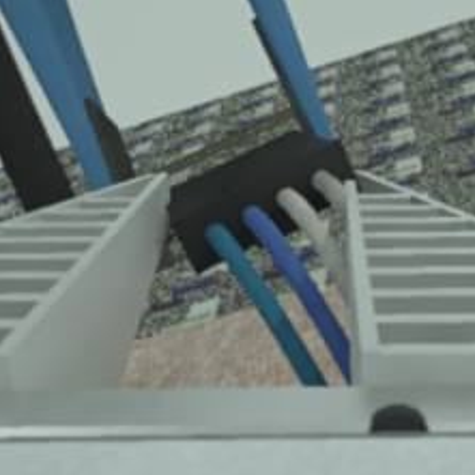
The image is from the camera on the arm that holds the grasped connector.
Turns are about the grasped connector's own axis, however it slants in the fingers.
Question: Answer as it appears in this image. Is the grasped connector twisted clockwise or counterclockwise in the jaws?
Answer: Counterclockwise

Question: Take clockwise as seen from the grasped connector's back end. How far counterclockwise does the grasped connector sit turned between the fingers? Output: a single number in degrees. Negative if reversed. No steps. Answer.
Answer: 23

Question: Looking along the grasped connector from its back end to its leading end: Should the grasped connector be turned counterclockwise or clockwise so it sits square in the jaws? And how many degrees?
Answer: Clockwise, 23 degrees
